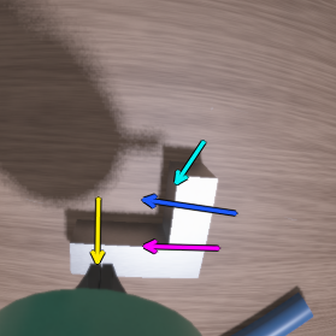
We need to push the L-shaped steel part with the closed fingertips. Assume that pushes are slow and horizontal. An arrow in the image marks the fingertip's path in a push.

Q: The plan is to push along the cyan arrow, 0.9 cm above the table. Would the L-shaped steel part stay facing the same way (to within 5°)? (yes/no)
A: yes
